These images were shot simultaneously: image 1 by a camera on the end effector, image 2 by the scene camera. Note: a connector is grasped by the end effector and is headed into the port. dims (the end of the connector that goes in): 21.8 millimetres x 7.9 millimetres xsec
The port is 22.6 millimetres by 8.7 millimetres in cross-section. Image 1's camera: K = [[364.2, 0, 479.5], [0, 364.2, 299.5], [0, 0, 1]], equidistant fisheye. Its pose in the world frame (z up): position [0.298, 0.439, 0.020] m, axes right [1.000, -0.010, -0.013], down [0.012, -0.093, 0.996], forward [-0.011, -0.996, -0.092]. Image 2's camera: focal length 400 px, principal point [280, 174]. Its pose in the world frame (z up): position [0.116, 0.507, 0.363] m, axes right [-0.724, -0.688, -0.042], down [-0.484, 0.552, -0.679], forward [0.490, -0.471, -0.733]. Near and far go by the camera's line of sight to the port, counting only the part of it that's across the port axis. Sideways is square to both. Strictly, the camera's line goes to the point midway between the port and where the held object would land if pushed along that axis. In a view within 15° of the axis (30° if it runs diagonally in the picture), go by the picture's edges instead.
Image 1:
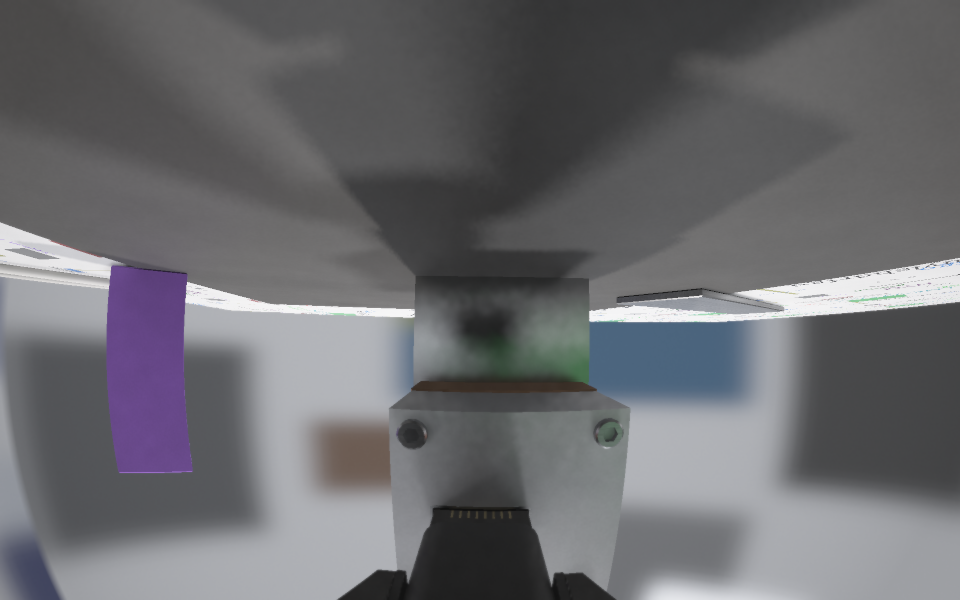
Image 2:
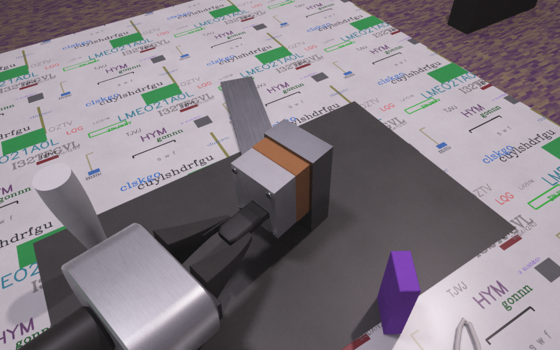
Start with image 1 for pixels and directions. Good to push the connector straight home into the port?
Yes. It's lined up and straight, so guide it straight in.
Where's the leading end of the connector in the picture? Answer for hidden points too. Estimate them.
[480, 524]
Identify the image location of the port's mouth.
[480, 524]
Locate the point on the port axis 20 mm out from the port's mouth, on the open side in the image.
[479, 573]
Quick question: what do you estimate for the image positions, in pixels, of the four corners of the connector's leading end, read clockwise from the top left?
[434, 508], [528, 510], [526, 537], [435, 536]
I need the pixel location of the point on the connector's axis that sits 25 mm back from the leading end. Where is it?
[479, 589]
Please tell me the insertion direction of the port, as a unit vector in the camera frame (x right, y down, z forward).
[0.01, 0.09, 1.00]
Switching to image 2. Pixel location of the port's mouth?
[260, 209]
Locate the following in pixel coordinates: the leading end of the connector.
[260, 209]
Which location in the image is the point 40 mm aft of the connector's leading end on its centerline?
[228, 235]
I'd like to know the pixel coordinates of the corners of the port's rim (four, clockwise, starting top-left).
[251, 200], [268, 212], [269, 218], [252, 205]
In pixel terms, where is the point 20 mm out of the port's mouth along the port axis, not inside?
[244, 222]
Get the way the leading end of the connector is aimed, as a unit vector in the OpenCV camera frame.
[0.69, -0.55, 0.47]
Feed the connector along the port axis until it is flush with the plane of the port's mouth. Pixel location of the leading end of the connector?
[260, 209]
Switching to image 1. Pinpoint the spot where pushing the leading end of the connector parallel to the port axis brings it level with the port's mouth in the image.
[480, 524]
